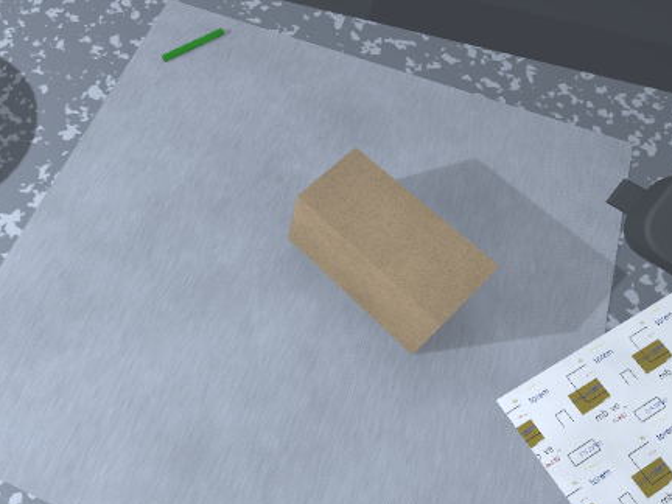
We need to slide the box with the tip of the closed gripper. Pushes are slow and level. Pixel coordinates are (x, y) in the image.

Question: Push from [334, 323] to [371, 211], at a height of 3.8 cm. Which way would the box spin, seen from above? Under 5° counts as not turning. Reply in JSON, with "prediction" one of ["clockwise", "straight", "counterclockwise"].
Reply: {"prediction": "clockwise"}
